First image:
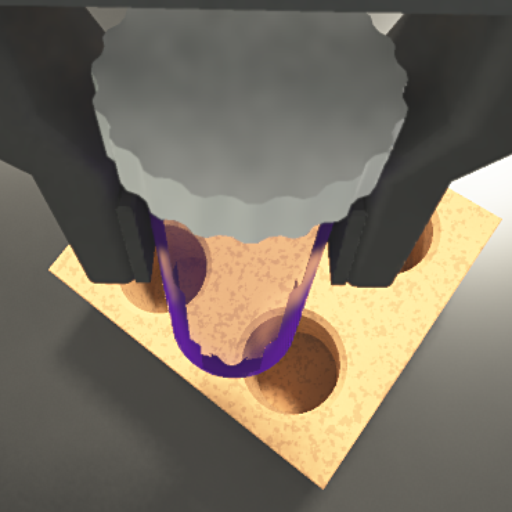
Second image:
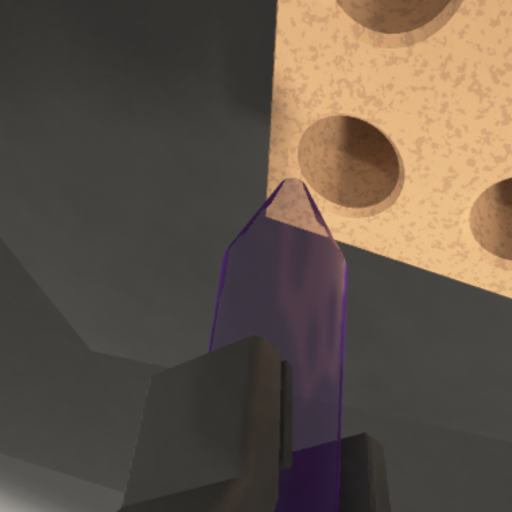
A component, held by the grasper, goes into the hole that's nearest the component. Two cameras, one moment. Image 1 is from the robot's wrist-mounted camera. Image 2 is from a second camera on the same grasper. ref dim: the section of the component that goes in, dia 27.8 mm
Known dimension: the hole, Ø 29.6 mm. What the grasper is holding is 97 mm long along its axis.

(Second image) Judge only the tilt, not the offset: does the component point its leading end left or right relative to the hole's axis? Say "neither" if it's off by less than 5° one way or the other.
Left
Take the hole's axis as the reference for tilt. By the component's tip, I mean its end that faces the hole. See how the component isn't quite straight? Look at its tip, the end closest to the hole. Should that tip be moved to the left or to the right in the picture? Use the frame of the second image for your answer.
Right
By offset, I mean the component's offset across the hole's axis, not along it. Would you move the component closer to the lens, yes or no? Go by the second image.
No
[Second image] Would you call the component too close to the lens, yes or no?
Yes
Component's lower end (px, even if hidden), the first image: [231, 351]
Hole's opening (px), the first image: [289, 362]
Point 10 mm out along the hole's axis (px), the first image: [287, 359]
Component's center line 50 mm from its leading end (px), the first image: [237, 264]
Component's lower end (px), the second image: [292, 189]
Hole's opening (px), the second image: [345, 169]
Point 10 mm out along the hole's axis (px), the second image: [333, 194]
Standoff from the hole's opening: 24.7 mm
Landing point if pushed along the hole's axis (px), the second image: [325, 125]
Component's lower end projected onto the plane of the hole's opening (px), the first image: [244, 360]
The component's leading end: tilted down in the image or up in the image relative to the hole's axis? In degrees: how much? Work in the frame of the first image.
Down, 12°
